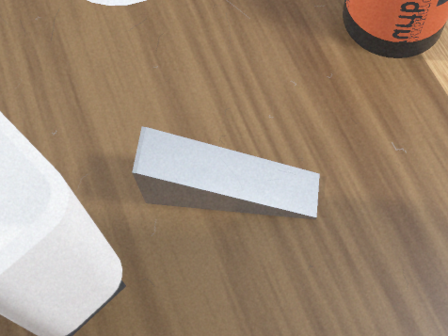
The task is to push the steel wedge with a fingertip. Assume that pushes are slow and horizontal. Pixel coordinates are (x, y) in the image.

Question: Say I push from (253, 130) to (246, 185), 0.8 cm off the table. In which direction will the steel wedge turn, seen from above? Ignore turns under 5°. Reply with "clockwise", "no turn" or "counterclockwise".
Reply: clockwise
